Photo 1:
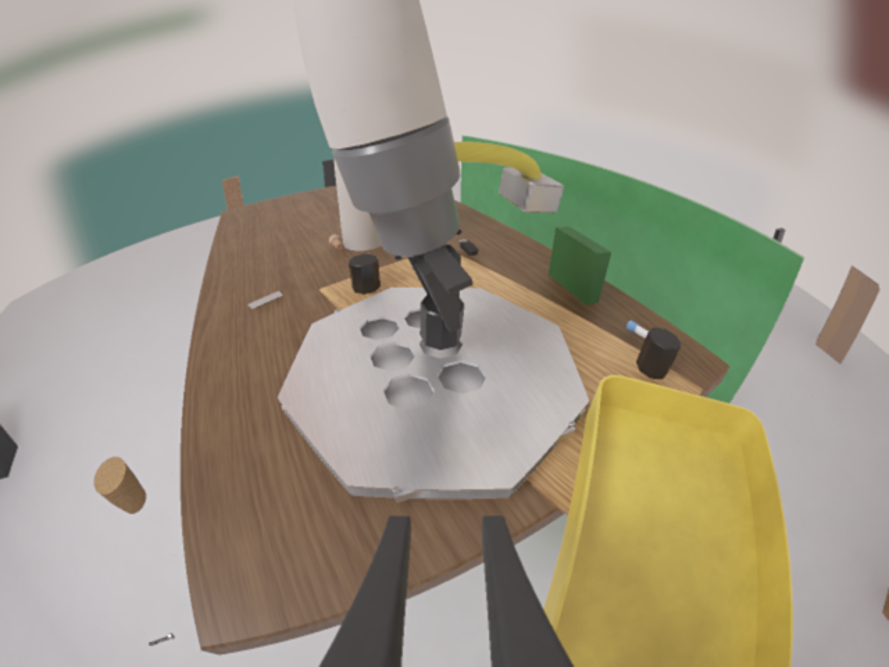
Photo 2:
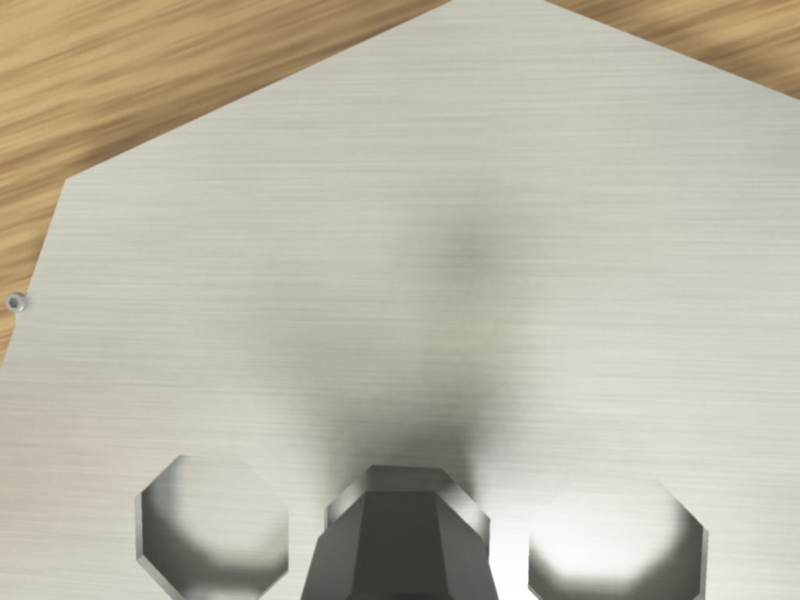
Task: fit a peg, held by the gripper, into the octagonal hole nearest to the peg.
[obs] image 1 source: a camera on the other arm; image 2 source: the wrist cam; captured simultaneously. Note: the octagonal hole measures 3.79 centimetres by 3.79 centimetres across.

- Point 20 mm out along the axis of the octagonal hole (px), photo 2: (395, 598)
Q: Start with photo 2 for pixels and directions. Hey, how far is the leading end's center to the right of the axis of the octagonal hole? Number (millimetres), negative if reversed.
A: -0.4
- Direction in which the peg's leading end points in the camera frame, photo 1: [-0.06, 0.73, 0.68]
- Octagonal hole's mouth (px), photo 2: (405, 547)
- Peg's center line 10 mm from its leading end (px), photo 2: (400, 594)
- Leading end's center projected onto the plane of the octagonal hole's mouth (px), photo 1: (440, 343)
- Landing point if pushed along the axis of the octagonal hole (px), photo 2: (403, 548)
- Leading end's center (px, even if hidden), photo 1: (440, 336)
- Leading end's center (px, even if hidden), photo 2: (400, 567)
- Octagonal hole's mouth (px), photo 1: (440, 344)
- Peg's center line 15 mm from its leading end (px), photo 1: (441, 324)
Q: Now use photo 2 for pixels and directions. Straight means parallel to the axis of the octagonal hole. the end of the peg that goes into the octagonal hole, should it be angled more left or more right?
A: right
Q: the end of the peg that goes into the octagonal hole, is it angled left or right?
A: left
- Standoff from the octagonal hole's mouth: 8.1 mm
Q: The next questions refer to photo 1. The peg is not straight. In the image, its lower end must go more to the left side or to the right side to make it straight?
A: right
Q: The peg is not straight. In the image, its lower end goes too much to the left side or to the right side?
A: left
